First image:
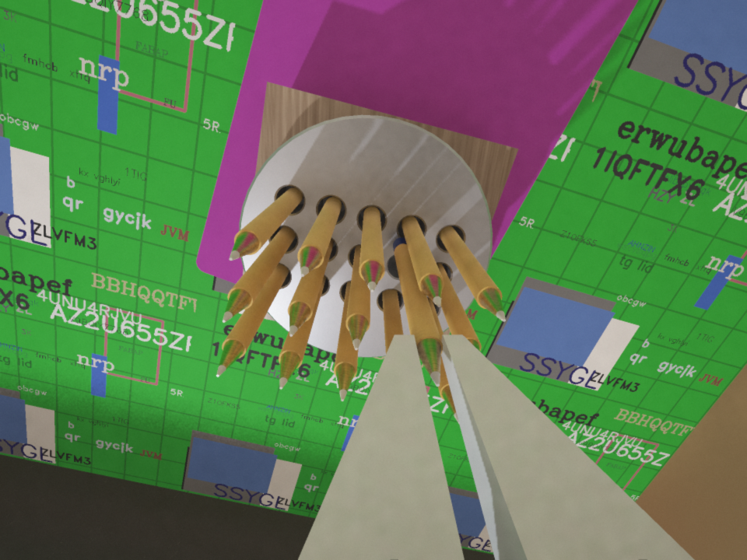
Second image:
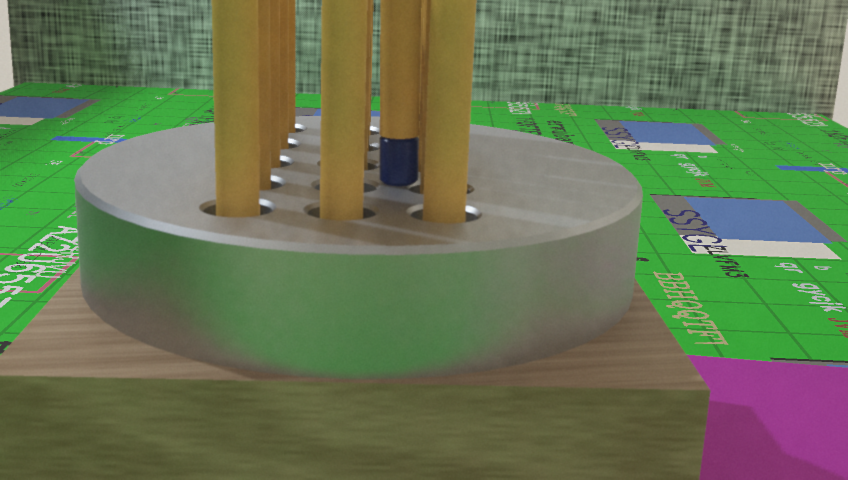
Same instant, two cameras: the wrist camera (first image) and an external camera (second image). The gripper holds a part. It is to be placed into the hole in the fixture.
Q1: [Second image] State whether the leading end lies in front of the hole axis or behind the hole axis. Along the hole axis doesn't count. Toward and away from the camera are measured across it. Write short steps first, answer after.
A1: The second image: leading end at (398, 182), hole at (345, 184)
The first image: leading end at (401, 245), hole at (400, 266)
Let g be the gap along the axis, d the offset away from the second image's camera, and s the offset to the right in the second image
s ≈ 14.3 mm
In the second image it looks 1.0 mm out along the axis: 0.97 g + 0.24 d - 0.01 s = 1.0
In the first image it looks 2.9 mm across the axis (right is positive): -0.9 d + 0.43 s = 2.9
Solving: g = 0.3 mm, d = 3.6 mm
Final answer: behind

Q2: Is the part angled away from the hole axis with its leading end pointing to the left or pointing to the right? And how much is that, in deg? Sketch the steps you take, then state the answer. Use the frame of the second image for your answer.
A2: Leading end at (398, 182)
30 mm back along its center line: (400, 72)
If it were straight, that would be at (402, 71)
The difference has a component of 2.2 px to the left
At about 3.78 px/mm, that's 2.2 / 3.78 = 0.6 mm
Its tail end leans asin(0.6 / 30) = 1° that way, so its leading end points to the right
Final answer: right, 1°
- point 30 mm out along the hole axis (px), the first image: (404, 285)
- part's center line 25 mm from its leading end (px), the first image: (404, 259)
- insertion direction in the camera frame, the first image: [0.00, -0.38, 0.92]
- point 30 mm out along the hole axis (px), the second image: (347, 73)
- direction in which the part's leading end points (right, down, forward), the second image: [-0.02, 0.95, 0.31]
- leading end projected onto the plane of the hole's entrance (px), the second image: (398, 183)
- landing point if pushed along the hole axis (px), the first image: (401, 244)

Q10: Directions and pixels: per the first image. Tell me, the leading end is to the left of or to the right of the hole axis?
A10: right

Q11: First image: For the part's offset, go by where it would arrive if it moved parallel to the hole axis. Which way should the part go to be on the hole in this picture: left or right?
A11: left
